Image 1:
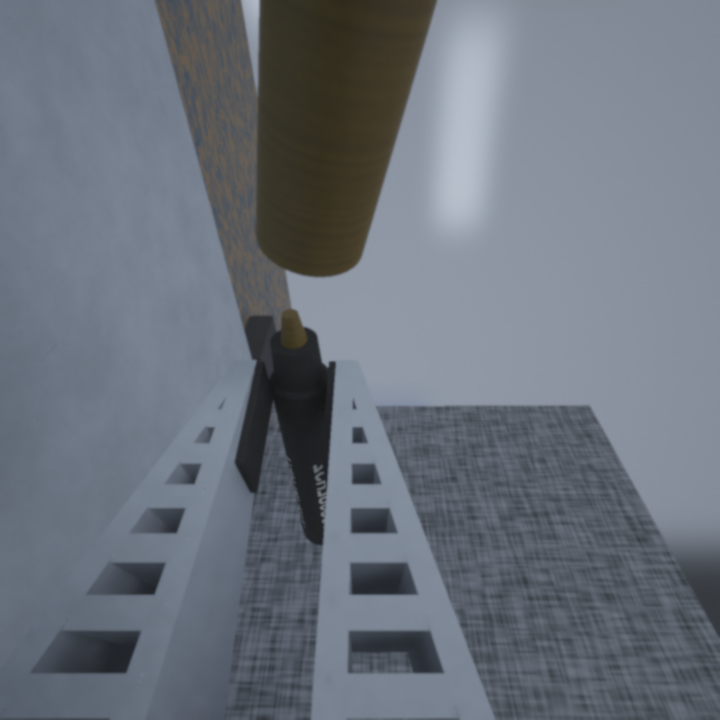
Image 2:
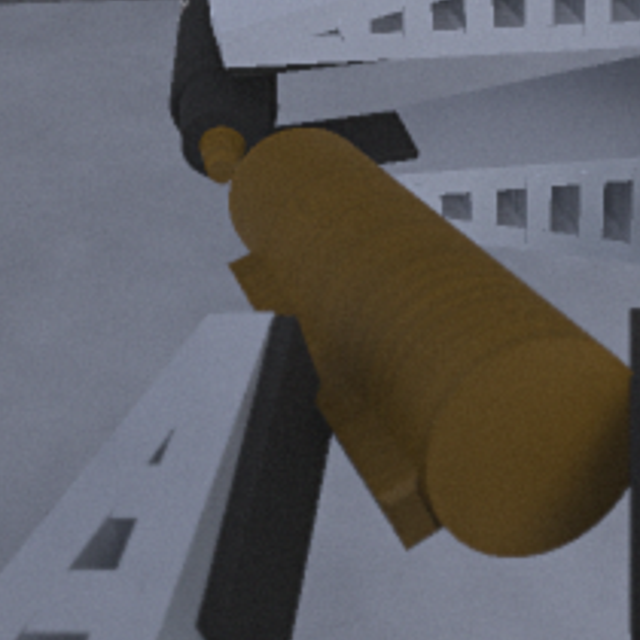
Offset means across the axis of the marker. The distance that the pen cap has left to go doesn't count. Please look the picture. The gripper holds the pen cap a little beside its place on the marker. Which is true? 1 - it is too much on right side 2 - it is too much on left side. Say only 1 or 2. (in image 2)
1
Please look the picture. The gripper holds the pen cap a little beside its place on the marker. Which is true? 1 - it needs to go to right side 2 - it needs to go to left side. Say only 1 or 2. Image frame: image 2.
2
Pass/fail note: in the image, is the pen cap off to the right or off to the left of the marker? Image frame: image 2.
Off to the right
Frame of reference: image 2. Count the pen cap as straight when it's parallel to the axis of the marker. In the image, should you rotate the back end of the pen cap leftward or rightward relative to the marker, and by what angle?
Leftward, 11.8°
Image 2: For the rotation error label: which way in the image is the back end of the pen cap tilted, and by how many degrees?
Right, 11.8°
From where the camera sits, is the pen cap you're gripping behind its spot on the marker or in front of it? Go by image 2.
In front
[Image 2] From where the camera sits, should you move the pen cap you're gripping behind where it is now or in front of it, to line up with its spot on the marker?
Behind
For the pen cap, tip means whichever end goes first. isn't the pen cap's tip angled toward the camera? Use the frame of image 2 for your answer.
no
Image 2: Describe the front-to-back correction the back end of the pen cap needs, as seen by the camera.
Leaning away from the camera
